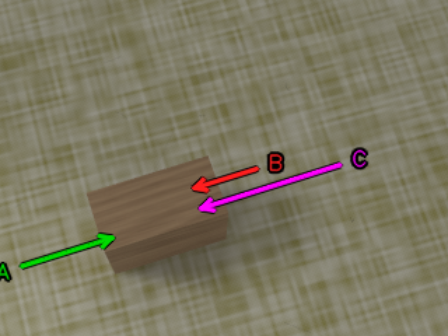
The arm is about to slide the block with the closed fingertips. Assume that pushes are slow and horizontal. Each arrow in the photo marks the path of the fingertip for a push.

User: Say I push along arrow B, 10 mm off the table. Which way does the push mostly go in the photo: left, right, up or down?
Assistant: left

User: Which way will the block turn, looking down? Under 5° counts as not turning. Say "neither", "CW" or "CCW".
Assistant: CCW
